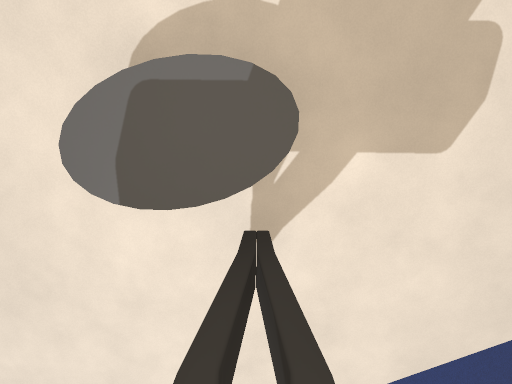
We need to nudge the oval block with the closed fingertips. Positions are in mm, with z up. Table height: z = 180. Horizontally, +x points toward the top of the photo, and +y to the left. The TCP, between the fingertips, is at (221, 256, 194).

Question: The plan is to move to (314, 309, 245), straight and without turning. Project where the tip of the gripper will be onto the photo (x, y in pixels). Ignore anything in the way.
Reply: (40, 12)

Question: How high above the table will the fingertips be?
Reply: 65 mm

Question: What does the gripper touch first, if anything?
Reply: The oval block
